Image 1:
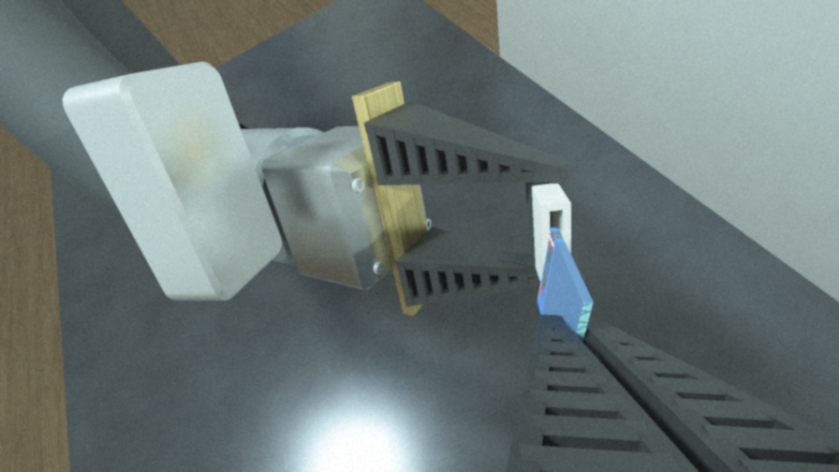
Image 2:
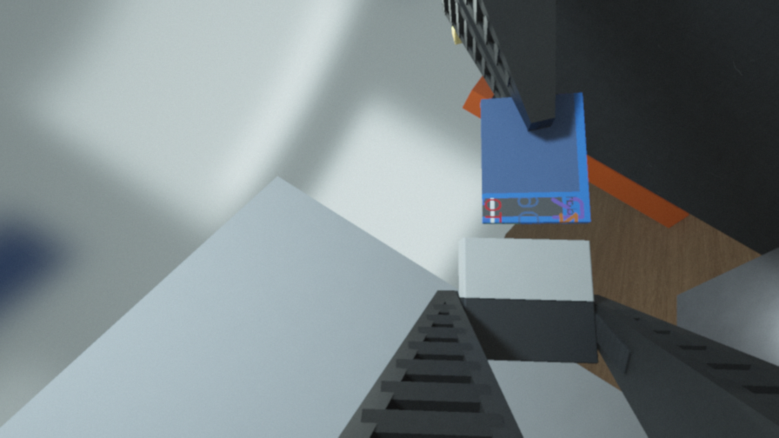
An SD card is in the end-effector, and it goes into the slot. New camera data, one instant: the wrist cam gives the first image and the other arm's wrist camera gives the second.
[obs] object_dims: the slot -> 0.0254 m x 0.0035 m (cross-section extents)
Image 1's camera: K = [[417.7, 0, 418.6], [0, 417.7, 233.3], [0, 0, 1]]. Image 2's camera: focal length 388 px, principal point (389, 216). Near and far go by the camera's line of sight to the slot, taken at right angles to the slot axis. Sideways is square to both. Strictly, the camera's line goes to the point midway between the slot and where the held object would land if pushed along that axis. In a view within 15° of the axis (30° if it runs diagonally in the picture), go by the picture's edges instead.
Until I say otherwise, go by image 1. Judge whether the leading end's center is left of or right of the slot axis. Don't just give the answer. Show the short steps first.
Leading end at (547, 265), slot at (556, 251)
Gap along the axis ≈ 3.8 mm
Pushed straight in, it lands at (544, 258)
Its miss has a component of 14.5 px left
Scale that way ≈ 3.64 px/mm
Offset = 14.5 / 3.64 = 4.0 mm
So: Left

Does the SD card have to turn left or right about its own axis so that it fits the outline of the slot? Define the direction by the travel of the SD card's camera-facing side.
Left

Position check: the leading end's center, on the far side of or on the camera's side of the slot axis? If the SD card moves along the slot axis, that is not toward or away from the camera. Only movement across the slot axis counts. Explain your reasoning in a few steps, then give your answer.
Image 1: leading end at (547, 265), slot at (556, 251)
Image 2: leading end at (534, 223), slot at (521, 241)
Let g be the gap along the axis, d the offset away from image 1's camera, and s the offset to the right in image 1
s ≈ -4.0 mm
In image 1 it looks 2.8 mm out along the axis: 0.55 g + 0.83 d + 0.02 s = 2.8
In image 2 it looks 4.2 mm out along the axis: 0.99 g - 0.08 d - 0.11 s = 4.2
Solving: g = 3.9 mm, d = 0.9 mm
So: Far side

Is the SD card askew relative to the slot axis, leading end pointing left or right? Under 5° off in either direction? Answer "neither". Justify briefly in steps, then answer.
Leading end at (547, 265)
20 mm back along its center line: (563, 311)
If it were straight, that would be at (565, 311)
The difference has a component of 1.6 px left
At about 4.37 px/mm, that's 1.6 / 4.37 = 0.4 mm
Its tail end leans asin(0.4 / 20) = 1° that way, so its leading end points right
So: neither

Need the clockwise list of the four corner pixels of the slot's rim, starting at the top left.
(549, 211), (562, 210), (563, 286), (551, 288)

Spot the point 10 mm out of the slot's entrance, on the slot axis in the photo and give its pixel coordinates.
(565, 270)

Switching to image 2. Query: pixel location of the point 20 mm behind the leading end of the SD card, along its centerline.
(531, 143)

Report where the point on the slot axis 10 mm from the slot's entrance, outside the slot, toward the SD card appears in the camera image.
(520, 201)

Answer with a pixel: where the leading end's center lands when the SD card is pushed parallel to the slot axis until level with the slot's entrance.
(535, 239)

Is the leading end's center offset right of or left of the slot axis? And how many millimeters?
Right, 3.1 mm

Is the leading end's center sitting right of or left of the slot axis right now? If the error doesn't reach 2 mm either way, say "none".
Right

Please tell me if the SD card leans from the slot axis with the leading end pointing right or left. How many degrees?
0°

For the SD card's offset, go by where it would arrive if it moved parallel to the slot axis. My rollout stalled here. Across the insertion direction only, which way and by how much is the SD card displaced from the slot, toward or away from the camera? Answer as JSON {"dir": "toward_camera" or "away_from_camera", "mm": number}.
{"dir": "toward_camera", "mm": 2.7}

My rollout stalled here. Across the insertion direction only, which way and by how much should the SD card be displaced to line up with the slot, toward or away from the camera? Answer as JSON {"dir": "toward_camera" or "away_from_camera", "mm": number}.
{"dir": "away_from_camera", "mm": 2.7}

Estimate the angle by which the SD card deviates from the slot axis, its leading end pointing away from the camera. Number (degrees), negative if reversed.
1
